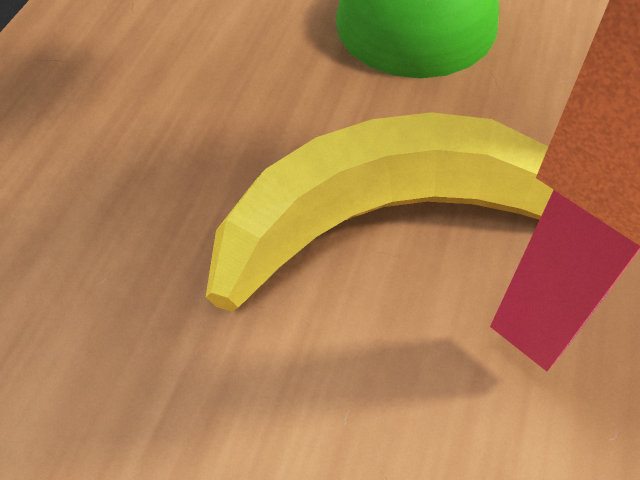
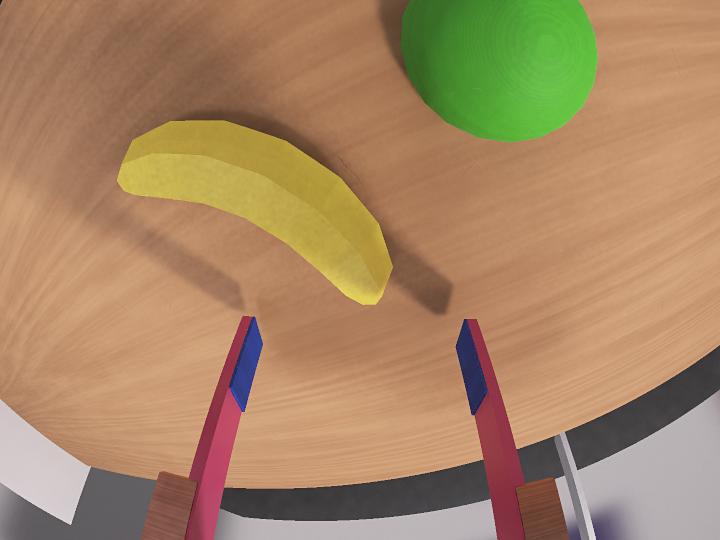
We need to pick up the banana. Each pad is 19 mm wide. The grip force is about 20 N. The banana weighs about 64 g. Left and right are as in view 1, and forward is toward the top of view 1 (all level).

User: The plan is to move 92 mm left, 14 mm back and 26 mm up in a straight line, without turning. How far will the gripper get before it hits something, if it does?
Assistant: All the way
